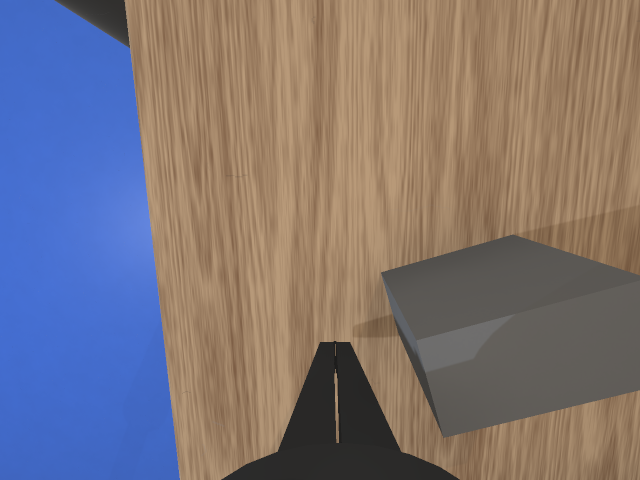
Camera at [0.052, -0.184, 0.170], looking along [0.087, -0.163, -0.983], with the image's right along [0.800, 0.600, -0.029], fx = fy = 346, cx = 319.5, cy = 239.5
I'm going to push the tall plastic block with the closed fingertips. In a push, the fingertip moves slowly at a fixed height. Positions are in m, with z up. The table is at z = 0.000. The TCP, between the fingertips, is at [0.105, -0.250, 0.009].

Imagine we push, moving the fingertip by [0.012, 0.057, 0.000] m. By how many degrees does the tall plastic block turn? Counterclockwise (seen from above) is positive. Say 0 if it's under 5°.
-24
